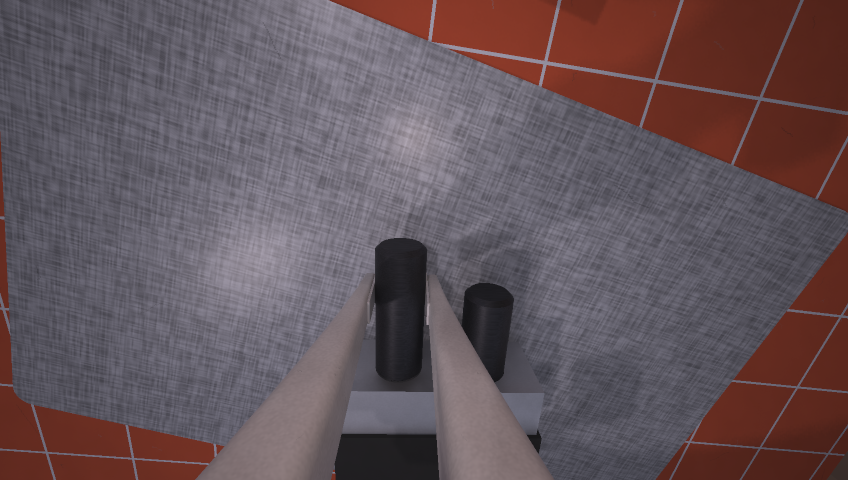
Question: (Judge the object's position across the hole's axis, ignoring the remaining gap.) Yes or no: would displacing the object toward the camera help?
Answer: No
